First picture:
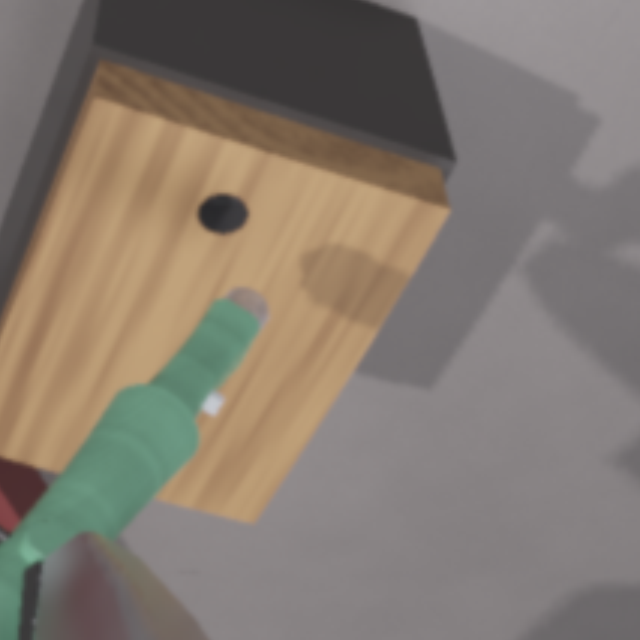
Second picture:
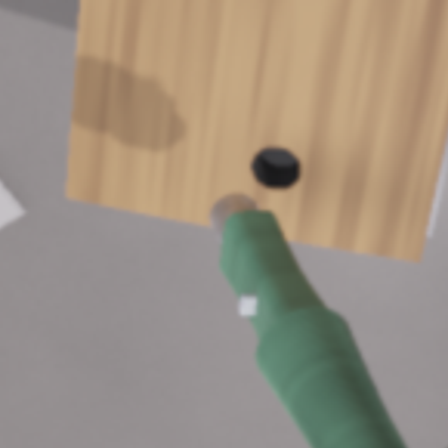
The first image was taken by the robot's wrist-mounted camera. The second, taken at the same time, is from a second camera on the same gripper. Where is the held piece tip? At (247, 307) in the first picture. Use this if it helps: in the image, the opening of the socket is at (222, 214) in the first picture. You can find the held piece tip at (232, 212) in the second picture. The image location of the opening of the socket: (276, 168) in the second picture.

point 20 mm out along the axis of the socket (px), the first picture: (222, 339)
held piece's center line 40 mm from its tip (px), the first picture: (49, 553)
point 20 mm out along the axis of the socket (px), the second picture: (253, 273)
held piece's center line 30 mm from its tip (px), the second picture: (338, 409)
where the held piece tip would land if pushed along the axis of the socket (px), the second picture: (248, 151)
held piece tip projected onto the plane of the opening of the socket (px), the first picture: (245, 232)
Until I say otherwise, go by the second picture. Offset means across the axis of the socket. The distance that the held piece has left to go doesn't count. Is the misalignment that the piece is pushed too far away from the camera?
No
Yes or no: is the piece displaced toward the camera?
Yes
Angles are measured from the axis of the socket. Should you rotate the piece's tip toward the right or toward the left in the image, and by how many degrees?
Toward the right, 24°
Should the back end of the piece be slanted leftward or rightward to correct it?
It should be slanted leftward.
